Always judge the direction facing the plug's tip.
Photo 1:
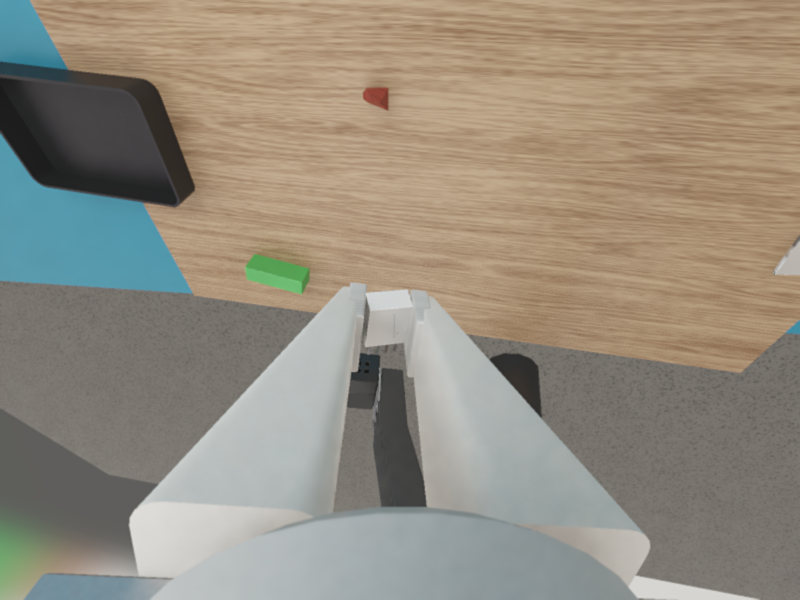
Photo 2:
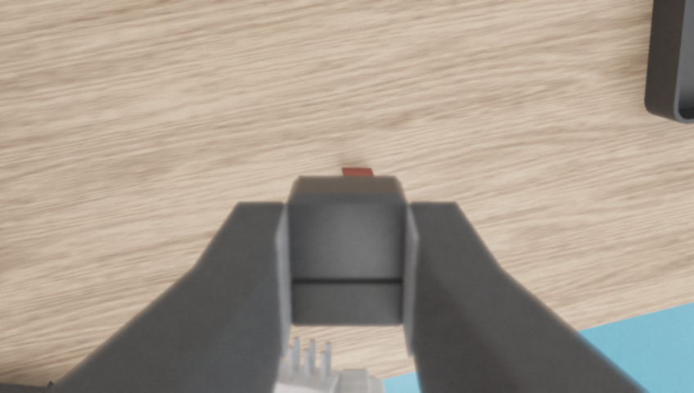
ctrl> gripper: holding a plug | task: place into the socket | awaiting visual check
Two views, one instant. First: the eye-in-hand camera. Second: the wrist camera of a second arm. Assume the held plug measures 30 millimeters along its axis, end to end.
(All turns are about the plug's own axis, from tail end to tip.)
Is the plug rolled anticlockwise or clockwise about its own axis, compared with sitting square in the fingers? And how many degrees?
clockwise, 15.0°
